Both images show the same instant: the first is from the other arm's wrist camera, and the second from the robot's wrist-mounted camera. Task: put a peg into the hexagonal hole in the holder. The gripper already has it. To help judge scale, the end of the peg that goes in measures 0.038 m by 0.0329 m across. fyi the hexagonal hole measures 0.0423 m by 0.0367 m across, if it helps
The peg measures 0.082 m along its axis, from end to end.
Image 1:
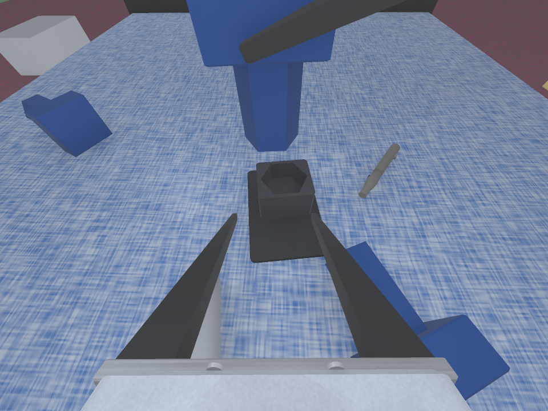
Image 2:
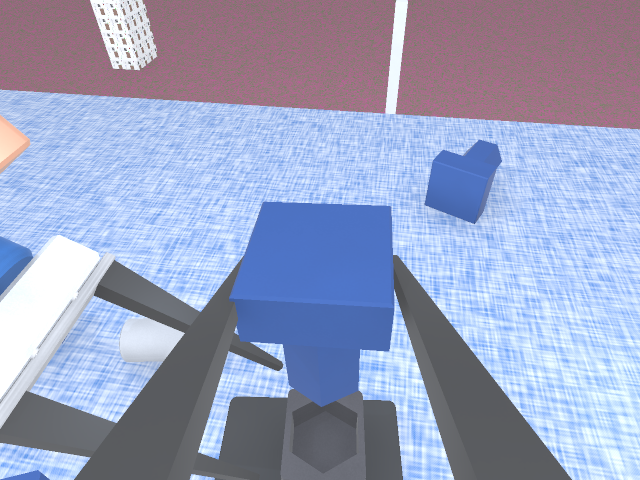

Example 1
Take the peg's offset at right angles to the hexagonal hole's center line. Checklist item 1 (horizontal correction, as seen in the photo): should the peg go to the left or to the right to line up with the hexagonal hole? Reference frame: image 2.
Left
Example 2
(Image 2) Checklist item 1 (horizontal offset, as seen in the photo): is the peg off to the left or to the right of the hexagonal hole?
Right
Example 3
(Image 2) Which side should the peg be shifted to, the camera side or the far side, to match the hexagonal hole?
The camera side, 10.4 mm.
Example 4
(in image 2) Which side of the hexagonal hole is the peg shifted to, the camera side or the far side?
The far side, 10.4 mm.
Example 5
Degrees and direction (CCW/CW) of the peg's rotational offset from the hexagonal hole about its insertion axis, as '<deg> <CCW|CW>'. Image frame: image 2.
4 CW
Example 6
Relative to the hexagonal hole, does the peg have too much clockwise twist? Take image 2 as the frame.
Yes.
